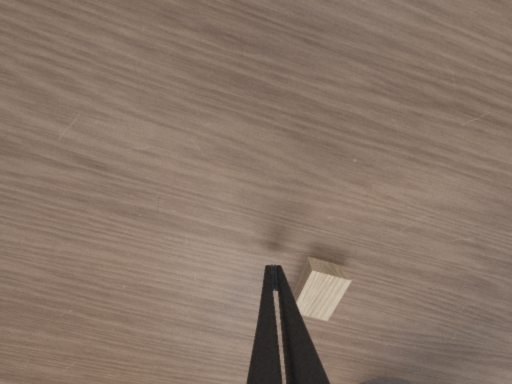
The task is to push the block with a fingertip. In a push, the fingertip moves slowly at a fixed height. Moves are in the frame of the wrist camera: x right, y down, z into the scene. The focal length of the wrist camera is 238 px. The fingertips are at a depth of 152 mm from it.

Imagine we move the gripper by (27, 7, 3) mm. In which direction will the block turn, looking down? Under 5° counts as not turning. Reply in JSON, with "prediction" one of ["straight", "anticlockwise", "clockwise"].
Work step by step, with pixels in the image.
The push goes from (273, 267) to (314, 276).
In the image, it goes mostly right.
The center of mass is at (317, 289).
The push's line passes above the center of mass.
Pushing right, above the center of mass, turns it clockwise.
Answer: {"prediction": "clockwise"}
